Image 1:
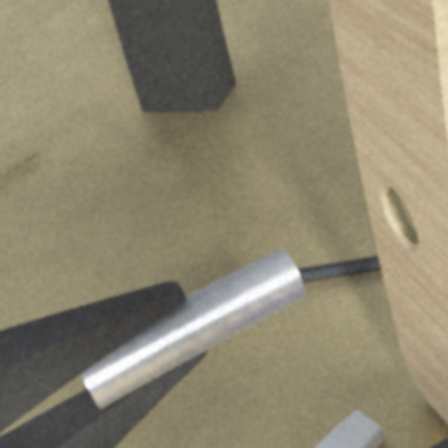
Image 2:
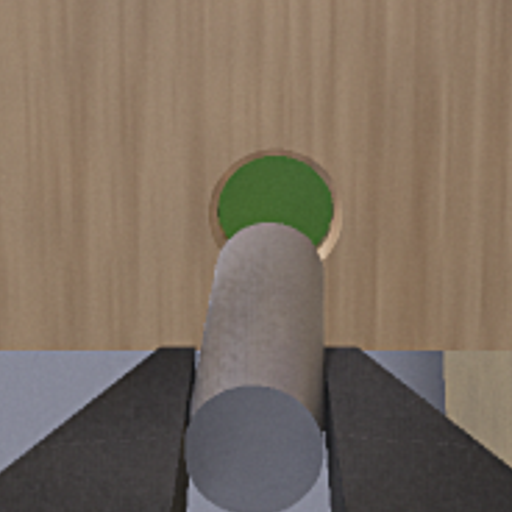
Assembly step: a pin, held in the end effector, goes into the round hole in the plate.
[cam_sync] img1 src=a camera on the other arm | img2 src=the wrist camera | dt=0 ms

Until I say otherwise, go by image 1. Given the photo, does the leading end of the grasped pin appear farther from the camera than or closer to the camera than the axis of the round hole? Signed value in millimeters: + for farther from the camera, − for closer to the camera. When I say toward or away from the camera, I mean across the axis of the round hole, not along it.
-1
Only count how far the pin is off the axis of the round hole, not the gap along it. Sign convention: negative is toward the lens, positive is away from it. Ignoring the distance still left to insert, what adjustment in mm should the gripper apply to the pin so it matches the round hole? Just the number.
1
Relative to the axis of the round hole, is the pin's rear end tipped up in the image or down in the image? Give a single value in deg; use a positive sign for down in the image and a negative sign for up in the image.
-2
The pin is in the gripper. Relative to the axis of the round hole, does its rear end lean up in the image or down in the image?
Up
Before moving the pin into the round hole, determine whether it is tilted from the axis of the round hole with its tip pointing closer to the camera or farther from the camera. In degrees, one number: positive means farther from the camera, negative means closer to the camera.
0
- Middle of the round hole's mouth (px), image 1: (399, 218)
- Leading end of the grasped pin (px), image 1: (292, 273)
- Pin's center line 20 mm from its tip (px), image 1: (203, 319)
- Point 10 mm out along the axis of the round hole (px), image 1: (358, 240)
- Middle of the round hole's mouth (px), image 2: (275, 214)
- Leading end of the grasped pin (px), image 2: (269, 275)
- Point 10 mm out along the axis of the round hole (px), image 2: (276, 237)
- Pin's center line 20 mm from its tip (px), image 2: (263, 340)
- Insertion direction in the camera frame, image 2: [0.00, -0.27, 0.96]
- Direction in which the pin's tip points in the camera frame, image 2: [0.03, -0.29, 0.96]
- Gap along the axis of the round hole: 25 mm
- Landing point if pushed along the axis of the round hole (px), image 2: (268, 212)
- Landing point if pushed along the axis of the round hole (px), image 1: (399, 215)
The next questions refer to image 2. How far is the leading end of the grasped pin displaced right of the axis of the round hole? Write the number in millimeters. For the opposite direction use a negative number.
-1
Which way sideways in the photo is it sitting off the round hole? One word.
left
